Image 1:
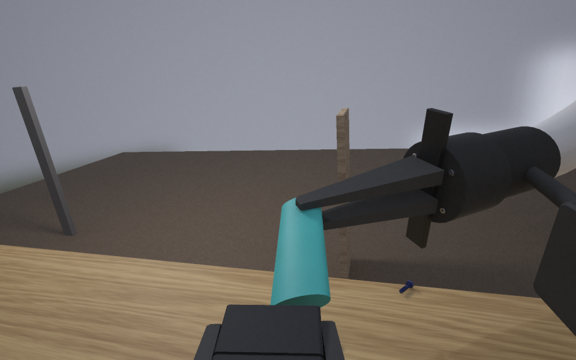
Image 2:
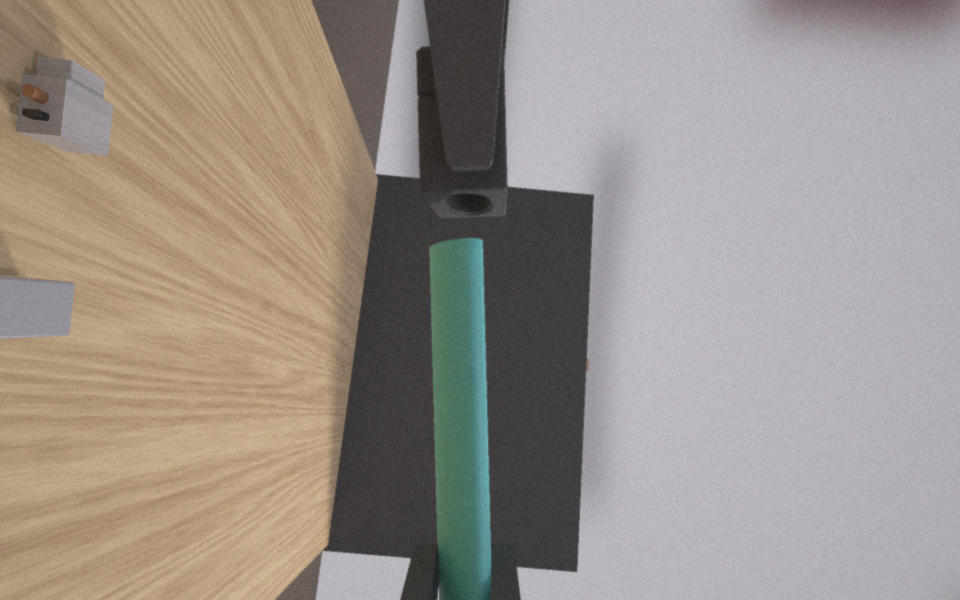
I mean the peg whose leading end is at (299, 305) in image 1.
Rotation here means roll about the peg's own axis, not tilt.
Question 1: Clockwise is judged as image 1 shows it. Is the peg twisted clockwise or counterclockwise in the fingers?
counterclockwise
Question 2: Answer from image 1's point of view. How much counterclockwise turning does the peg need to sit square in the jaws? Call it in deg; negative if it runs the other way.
-19
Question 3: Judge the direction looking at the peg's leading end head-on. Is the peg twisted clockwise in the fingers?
no
